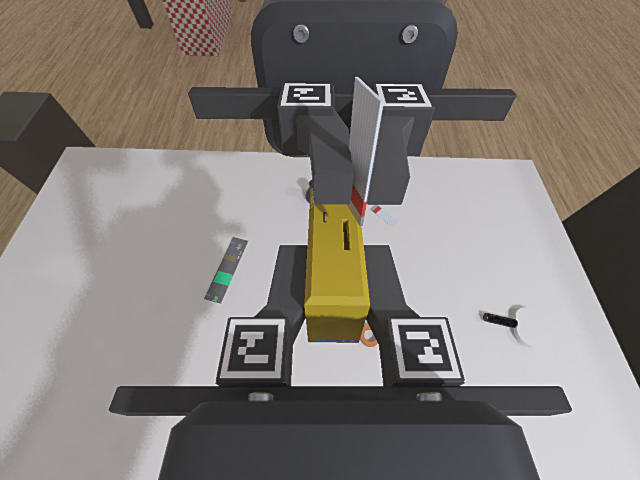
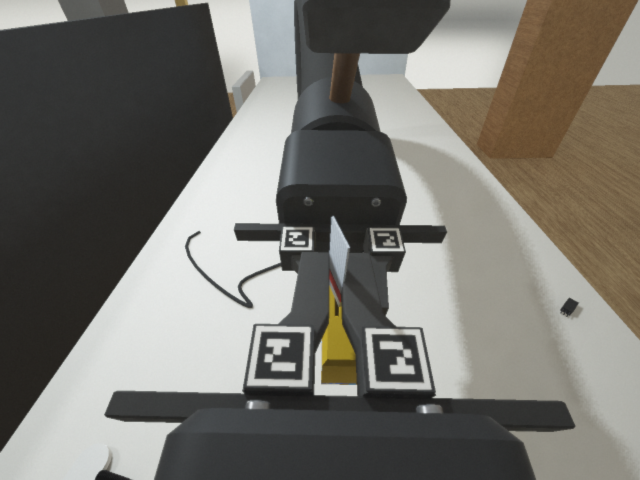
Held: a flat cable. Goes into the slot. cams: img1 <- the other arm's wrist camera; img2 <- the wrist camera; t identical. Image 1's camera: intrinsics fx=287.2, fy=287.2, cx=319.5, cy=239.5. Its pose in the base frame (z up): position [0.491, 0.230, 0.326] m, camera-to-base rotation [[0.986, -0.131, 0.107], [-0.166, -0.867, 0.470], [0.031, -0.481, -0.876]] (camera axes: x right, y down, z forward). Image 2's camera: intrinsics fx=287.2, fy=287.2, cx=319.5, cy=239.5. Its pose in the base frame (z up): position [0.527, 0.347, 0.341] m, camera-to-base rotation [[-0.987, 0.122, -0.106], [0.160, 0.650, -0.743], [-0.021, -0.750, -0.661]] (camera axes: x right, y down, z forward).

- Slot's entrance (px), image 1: [345, 234]
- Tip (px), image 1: [352, 212]
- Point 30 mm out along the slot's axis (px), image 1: [354, 157]
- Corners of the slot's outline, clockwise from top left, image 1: [342, 219], [347, 219], [349, 249], [344, 249]
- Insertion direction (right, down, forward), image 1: [0.00, 0.63, 0.78]
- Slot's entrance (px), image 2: [337, 301]
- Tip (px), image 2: [334, 292]
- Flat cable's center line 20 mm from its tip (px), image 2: [337, 264]
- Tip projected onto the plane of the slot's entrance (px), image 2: [333, 303]
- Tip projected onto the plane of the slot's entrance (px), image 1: [350, 231]

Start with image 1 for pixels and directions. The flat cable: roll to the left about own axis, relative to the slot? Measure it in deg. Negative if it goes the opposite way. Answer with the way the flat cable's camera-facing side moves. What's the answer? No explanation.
-20.5

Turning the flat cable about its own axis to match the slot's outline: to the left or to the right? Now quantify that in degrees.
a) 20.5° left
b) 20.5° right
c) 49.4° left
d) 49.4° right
a

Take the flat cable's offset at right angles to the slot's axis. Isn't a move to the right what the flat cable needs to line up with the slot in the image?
No

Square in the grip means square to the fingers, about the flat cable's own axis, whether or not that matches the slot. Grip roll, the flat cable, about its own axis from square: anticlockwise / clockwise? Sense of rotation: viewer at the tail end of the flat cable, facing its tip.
Anticlockwise

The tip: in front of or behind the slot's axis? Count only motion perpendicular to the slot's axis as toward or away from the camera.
Behind
